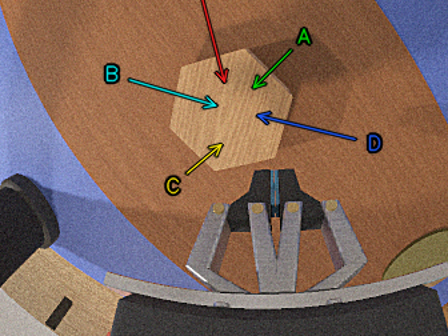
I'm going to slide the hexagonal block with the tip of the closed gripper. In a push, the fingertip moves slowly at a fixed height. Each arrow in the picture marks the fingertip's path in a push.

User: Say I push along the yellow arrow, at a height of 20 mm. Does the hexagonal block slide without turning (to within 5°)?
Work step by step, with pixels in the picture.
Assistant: The push goes from (186, 173) to (221, 144).
In the picture, it goes mostly right.
The center of mass is at (231, 108).
The push's line passes below the center of mass.
Pushing right, below the center of mass, turns it counterclockwise.
Answer: No
